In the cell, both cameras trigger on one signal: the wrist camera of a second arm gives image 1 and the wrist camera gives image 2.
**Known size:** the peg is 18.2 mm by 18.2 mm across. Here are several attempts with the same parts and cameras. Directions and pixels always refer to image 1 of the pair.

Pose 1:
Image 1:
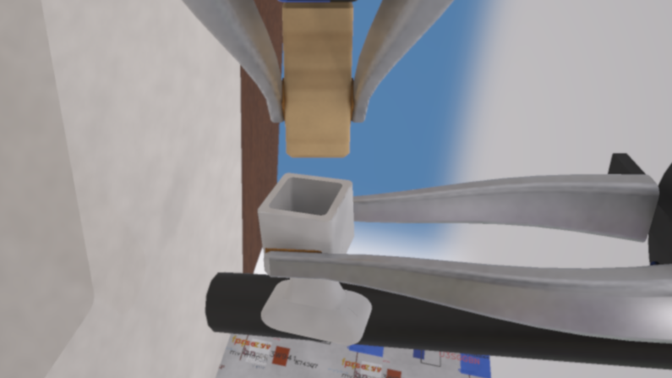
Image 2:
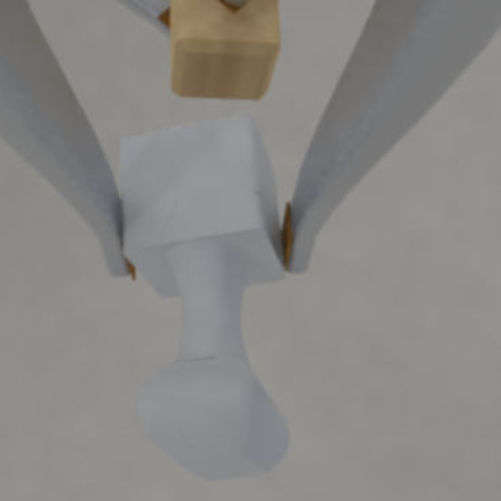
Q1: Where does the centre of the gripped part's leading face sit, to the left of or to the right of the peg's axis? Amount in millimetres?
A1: left, 3.6 mm
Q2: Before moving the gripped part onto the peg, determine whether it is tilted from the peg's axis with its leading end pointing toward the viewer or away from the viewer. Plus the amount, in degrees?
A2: toward, 3°
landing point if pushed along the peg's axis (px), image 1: (305, 152)

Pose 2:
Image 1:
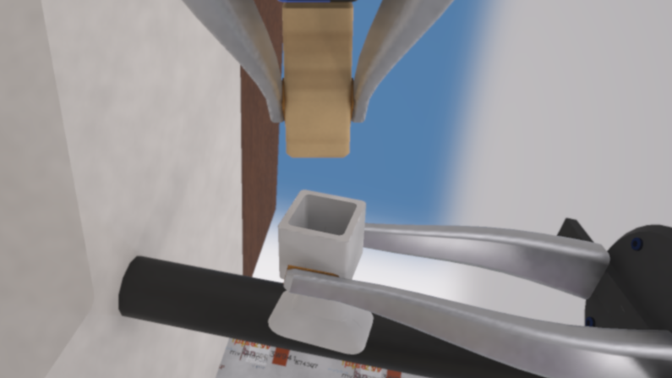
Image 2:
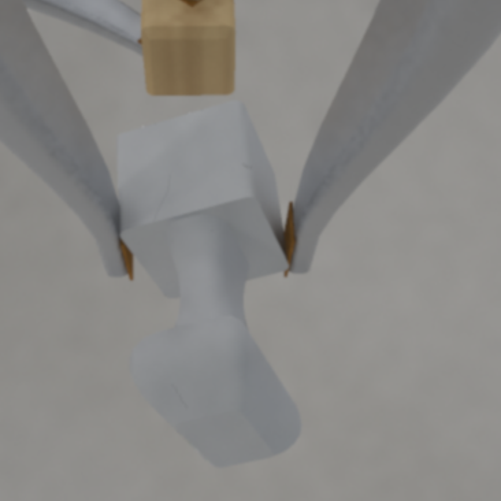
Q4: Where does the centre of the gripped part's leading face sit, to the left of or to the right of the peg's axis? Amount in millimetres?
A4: right, 1.8 mm
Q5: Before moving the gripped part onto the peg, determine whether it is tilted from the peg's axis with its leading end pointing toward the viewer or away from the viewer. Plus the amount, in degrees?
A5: toward, 4°
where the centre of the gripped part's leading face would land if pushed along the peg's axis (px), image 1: (323, 144)

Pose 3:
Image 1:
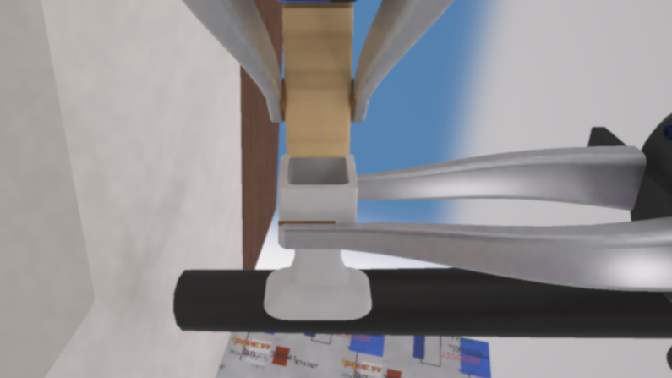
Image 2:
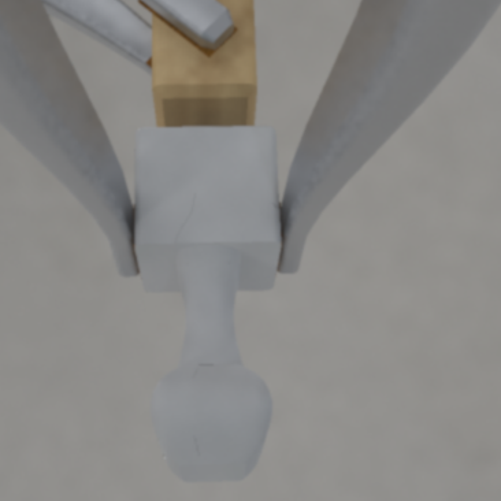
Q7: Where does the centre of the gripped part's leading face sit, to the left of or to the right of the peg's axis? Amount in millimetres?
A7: 0.0 mm
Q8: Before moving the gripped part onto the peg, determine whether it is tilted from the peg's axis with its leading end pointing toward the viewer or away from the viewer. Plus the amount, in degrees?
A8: 0°
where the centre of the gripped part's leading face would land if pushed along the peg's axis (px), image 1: (317, 146)
